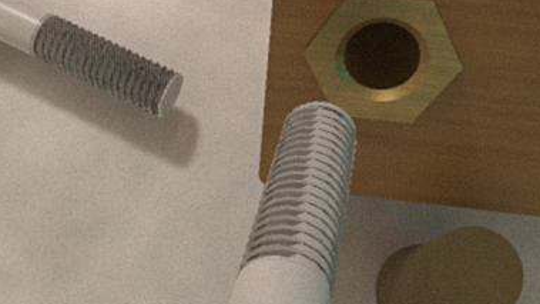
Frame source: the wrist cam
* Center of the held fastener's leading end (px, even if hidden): (320, 131)
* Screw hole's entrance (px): (382, 60)
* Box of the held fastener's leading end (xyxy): [286, 102, 354, 159]
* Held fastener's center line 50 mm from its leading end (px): (280, 301)
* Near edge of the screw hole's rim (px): (382, 25)
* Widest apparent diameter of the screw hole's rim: 77 px
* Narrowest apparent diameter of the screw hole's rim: 68 px
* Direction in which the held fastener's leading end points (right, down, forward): [0.22, -0.49, 0.84]
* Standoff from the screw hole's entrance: 22.6 mm
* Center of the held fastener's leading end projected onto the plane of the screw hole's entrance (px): (322, 81)
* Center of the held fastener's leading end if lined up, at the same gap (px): (386, 109)
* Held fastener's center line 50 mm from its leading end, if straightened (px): (311, 297)

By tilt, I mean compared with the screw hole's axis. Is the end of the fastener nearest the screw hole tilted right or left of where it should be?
right

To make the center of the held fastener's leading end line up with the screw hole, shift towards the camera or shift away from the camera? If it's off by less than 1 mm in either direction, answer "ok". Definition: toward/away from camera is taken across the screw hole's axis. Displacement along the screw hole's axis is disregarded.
Towards

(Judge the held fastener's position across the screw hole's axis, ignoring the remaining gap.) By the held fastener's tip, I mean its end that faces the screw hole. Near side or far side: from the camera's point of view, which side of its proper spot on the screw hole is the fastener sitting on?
Far side

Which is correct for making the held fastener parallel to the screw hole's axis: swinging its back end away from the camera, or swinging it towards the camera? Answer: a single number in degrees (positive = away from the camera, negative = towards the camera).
-1
